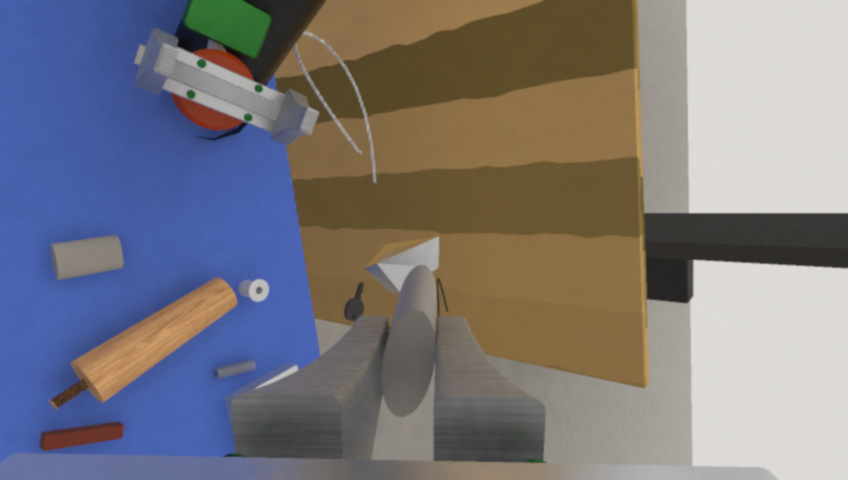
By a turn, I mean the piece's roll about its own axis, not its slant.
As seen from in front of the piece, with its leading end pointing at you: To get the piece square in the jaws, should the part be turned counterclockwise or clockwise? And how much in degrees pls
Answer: clockwise, 9°
